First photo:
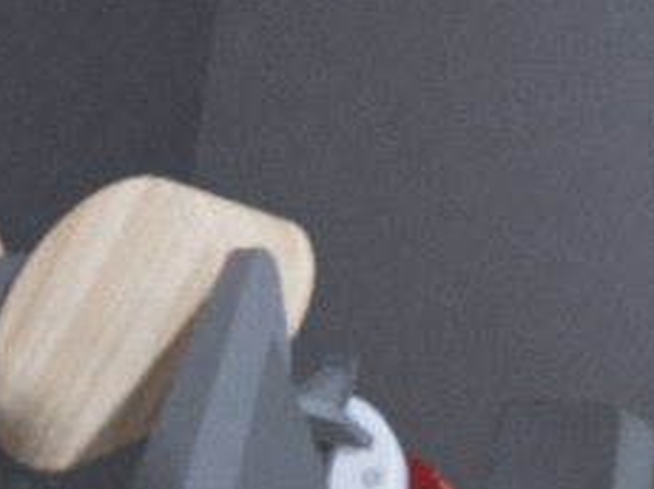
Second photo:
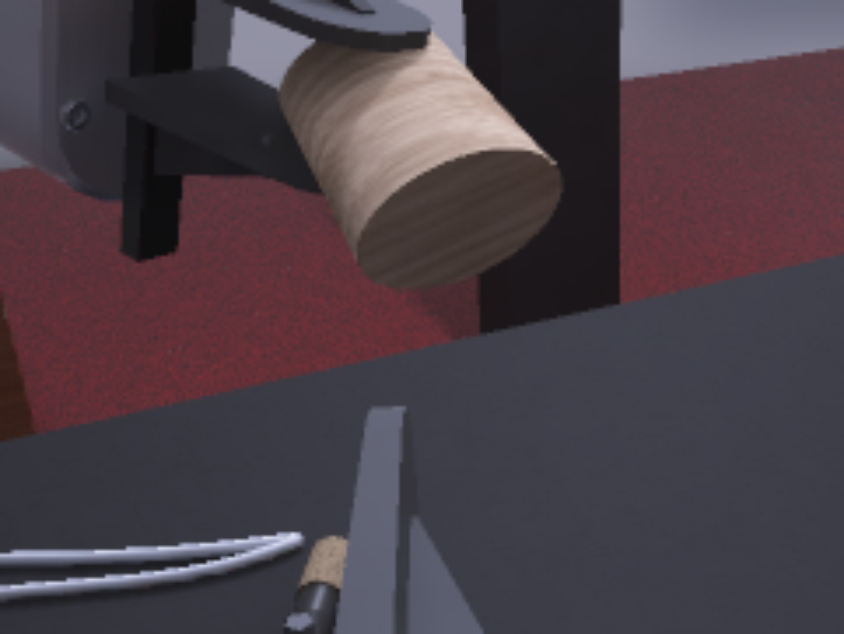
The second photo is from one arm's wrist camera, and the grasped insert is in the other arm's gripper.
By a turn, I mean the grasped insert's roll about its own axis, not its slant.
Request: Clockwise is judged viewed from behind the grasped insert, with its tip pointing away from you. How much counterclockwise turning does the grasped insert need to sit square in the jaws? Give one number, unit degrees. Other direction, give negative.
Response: 30
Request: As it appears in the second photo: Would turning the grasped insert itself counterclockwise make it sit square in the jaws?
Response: no
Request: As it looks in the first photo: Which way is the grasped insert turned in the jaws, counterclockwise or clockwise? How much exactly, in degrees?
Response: clockwise, 30 deg
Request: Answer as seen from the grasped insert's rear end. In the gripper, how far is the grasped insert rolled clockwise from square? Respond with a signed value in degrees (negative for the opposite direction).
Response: 30
